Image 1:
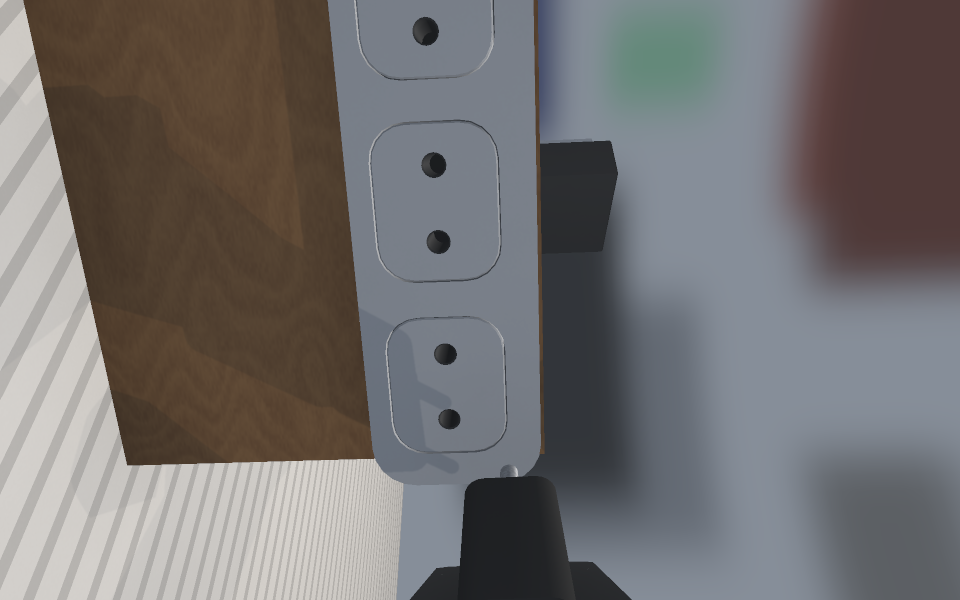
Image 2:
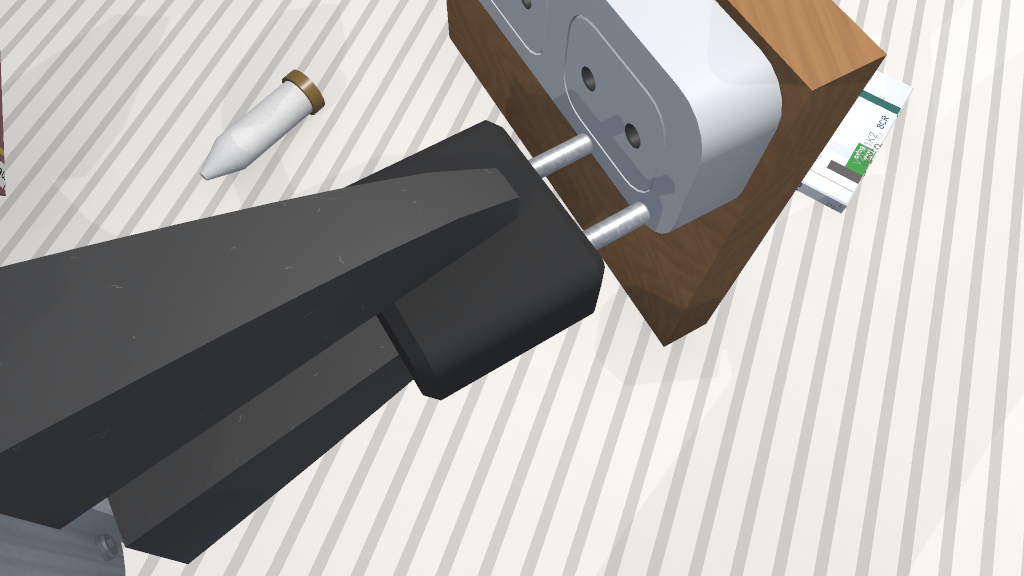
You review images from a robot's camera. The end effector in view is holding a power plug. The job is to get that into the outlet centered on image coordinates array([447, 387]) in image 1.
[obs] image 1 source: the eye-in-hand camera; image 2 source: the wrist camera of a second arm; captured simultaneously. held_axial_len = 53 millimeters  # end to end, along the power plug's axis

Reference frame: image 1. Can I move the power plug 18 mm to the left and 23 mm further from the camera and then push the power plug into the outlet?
Not yet. That move goes the wrong way. Tilt the power plug's tail end 2 deg nearer to the camera, pivoting on its tip. Move the power plug 18 mm to the left and 23 mm nearer to the camera. Then slide it straight in.
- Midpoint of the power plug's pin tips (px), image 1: (510, 503)
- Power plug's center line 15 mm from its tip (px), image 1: (513, 545)
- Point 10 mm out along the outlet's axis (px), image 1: (444, 403)
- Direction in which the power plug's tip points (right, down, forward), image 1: [0.02, -0.29, 0.96]
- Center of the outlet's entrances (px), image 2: (610, 106)
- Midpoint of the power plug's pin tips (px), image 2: (615, 175)
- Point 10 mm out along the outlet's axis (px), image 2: (573, 123)
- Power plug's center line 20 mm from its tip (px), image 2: (529, 221)
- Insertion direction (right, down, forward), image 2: [0.87, -0.44, 0.22]
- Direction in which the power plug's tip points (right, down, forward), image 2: [0.85, -0.47, 0.24]
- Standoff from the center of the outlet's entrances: 17 mm
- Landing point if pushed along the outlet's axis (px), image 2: (687, 141)
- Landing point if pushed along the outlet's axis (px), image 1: (508, 467)
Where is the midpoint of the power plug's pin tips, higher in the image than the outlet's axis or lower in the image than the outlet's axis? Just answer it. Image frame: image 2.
Lower
